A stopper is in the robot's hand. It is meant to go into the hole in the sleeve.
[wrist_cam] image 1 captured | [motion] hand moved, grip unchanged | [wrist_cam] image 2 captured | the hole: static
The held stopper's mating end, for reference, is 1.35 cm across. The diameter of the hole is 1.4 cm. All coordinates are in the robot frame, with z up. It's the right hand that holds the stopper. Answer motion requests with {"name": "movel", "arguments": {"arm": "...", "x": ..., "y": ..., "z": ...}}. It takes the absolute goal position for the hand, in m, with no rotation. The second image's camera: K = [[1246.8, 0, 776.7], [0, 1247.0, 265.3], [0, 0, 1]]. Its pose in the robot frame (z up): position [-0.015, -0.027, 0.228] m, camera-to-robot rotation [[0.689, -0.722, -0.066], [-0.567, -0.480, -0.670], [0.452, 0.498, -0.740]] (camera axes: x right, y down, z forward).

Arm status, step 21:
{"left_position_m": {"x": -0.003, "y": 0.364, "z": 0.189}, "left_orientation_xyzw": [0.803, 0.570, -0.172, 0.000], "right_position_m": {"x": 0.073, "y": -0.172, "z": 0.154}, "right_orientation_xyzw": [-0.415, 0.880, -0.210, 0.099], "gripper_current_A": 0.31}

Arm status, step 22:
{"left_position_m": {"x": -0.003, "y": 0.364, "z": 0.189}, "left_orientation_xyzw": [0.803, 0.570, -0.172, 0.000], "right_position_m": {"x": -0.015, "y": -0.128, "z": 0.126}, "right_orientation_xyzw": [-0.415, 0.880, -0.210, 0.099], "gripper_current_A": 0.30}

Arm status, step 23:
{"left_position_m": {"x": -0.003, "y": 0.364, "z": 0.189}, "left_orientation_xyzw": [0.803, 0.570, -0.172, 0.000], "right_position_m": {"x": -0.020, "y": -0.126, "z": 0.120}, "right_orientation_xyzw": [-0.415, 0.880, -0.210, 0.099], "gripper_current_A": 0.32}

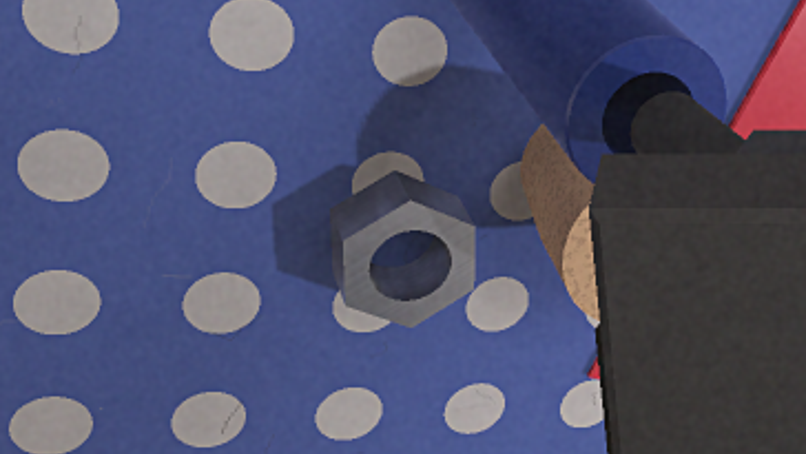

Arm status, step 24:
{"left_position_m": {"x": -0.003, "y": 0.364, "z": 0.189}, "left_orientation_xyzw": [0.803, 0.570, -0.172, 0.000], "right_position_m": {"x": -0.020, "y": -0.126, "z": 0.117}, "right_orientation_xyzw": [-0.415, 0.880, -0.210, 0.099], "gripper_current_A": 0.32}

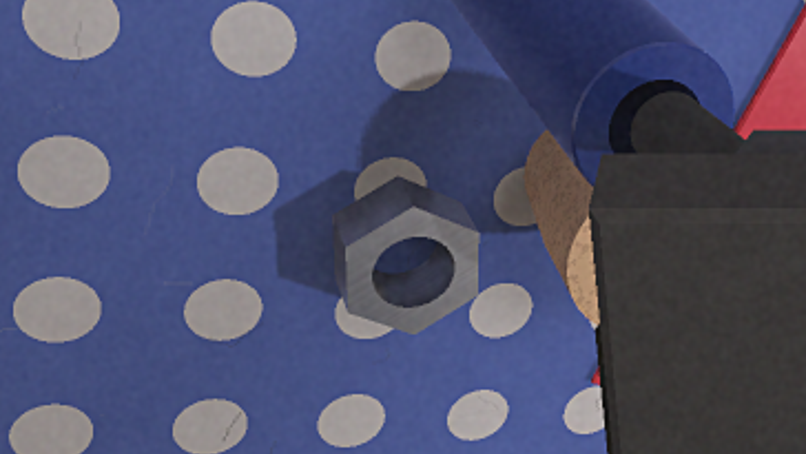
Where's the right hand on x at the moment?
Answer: -0.020 m
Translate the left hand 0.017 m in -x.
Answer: {"name": "movel", "arguments": {"arm": "left", "x": -0.020, "y": 0.364, "z": 0.189}}
